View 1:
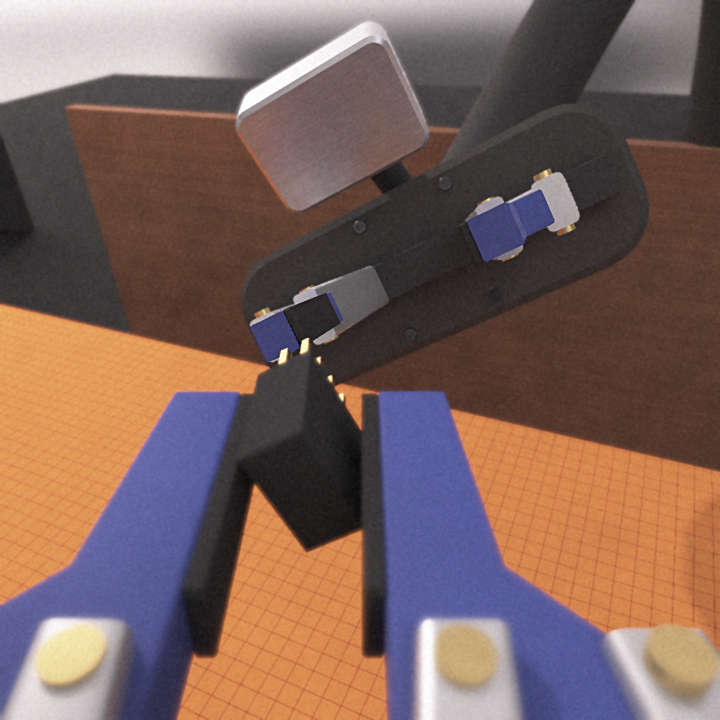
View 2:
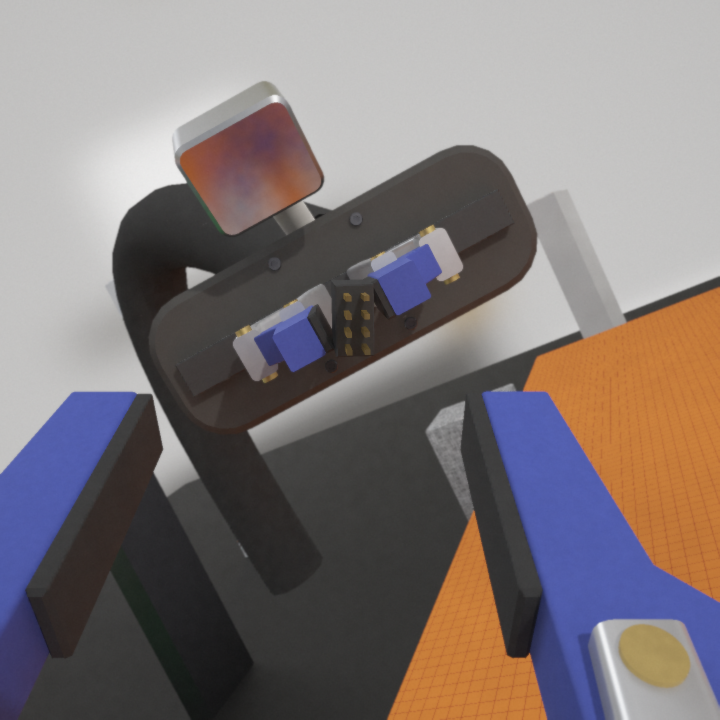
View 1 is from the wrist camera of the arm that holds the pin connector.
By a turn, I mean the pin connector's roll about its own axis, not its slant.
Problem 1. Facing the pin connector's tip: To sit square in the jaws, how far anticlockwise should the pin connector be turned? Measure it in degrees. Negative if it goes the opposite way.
27

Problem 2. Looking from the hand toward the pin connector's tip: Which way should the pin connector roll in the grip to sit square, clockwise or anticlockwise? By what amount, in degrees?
clockwise, 27 degrees
